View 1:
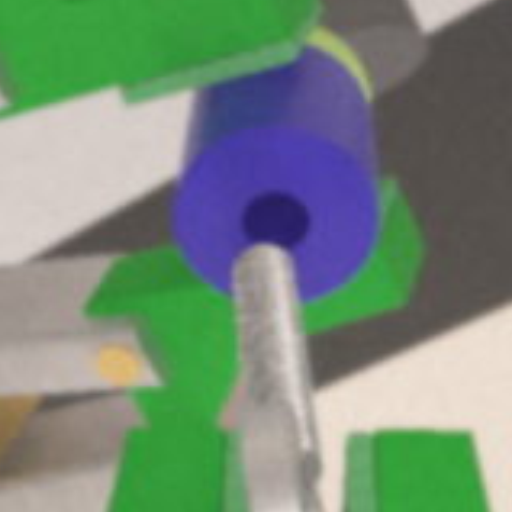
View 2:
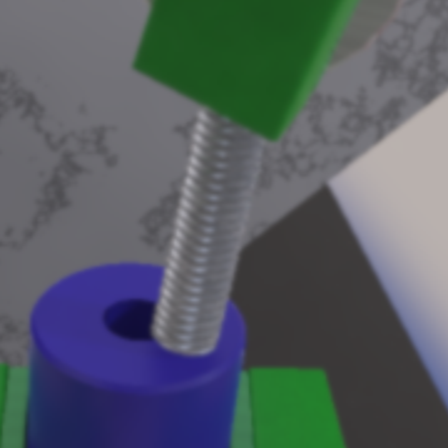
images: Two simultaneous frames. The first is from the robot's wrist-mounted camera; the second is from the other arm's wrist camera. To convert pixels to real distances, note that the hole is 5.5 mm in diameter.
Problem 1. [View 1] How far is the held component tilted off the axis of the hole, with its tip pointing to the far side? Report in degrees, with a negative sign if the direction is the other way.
-4
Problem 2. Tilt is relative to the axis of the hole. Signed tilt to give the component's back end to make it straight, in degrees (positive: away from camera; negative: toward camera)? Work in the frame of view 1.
-4°
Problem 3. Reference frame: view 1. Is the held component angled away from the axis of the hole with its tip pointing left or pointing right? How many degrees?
6° left
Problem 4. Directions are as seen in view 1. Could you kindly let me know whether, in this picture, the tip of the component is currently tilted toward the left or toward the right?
The tip is tilted toward the left.
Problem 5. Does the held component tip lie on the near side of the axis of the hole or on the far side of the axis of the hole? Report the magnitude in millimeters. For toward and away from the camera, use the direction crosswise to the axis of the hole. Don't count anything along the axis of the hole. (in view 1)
4 mm to the far side
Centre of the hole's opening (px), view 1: [275, 222]
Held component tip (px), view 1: [262, 268]
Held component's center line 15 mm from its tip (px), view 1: [277, 389]
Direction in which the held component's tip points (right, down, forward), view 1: [-0.11, -0.59, 0.80]
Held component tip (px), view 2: [184, 337]
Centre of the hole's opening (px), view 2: [138, 319]
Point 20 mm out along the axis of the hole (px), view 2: [158, 74]
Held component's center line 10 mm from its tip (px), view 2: [211, 218]
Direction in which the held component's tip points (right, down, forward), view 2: [-0.17, 0.87, 0.47]
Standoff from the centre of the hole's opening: 0 mm
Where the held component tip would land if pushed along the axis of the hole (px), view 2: [183, 342]
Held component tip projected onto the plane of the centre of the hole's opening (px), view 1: [263, 266]
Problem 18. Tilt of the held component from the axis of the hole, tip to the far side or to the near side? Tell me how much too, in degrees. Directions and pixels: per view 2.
4° to the near side
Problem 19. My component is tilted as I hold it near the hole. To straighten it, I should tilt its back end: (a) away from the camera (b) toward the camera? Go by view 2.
b
